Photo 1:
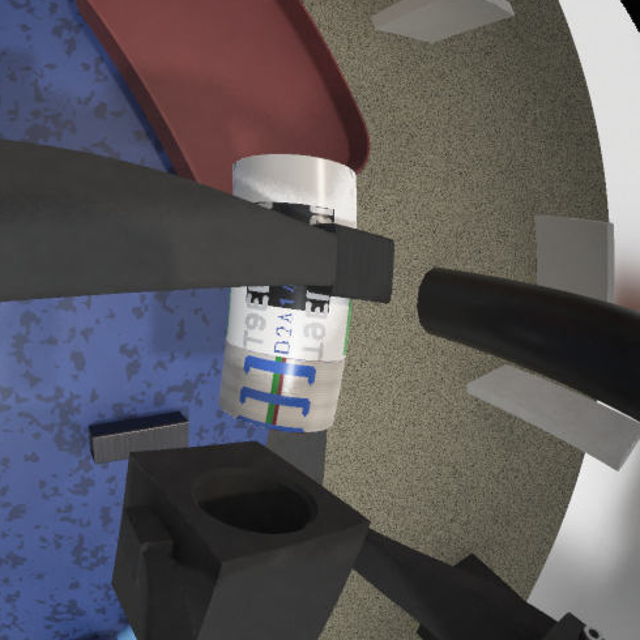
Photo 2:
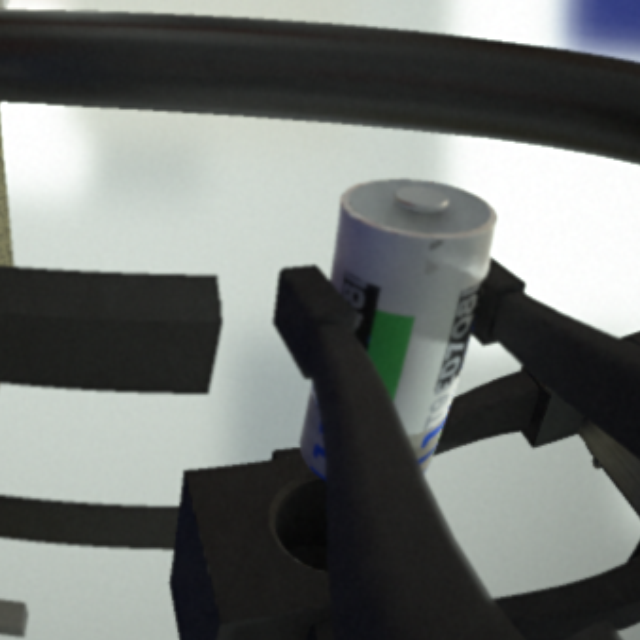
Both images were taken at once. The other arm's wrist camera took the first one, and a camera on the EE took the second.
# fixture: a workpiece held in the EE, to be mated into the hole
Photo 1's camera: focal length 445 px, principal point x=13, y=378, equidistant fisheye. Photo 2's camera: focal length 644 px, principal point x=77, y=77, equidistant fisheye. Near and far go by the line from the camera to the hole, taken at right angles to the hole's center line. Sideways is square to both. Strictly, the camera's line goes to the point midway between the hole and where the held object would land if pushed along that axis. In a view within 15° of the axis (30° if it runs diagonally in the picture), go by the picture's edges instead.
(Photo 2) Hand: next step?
It's lined up and straight, so slide it straight in.
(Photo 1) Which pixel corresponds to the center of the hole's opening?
x=255, y=496
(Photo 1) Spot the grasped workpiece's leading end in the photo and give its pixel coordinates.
x=275, y=411
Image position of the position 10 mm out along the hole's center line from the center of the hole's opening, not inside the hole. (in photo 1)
x=264, y=456
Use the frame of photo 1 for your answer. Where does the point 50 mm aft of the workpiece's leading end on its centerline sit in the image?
x=294, y=169
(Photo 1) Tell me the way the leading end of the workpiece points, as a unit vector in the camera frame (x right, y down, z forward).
[-0.01, 0.96, 0.26]
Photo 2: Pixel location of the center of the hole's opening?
x=342, y=518
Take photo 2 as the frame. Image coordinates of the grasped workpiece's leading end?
x=366, y=447
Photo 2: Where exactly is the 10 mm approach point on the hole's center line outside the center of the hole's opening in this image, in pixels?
x=353, y=486
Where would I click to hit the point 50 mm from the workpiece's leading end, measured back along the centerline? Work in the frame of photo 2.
x=420, y=203
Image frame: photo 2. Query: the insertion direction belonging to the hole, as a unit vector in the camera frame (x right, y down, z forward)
[0.01, 0.98, 0.18]
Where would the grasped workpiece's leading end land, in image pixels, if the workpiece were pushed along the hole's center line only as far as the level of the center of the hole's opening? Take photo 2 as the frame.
x=343, y=516
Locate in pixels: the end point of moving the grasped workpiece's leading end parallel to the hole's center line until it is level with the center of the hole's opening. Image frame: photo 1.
x=257, y=497
